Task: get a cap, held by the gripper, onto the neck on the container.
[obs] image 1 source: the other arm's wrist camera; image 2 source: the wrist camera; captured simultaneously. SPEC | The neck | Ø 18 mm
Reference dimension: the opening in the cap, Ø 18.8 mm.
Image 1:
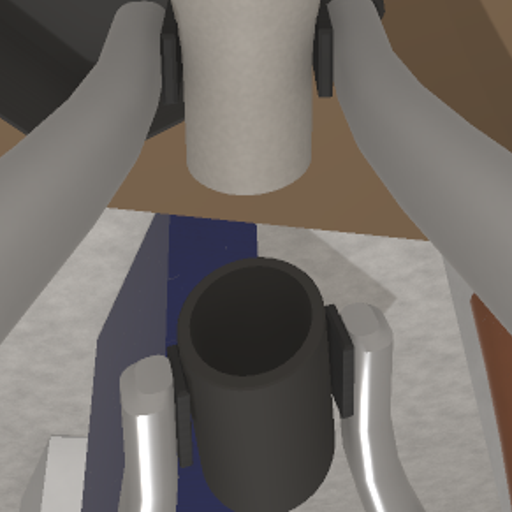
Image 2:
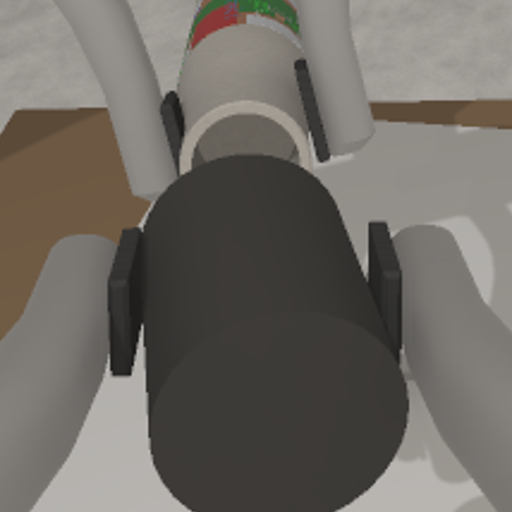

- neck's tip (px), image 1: [249, 157]
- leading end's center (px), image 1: [251, 317]
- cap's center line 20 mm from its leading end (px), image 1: [262, 400]
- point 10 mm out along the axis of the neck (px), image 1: [250, 216]
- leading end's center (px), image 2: [242, 245]
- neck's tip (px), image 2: [246, 165]
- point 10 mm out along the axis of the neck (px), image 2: [245, 190]
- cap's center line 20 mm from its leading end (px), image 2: [265, 349]
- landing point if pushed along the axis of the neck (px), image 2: [244, 165]
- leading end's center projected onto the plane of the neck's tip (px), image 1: [248, 157]
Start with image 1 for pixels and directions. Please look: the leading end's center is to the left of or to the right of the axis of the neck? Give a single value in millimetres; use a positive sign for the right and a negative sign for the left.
-0.2
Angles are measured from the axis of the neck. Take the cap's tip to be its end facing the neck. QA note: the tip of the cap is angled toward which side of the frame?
Left
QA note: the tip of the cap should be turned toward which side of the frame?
Right
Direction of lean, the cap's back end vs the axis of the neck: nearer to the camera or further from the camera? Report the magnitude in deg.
9° further
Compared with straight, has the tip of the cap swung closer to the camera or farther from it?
closer
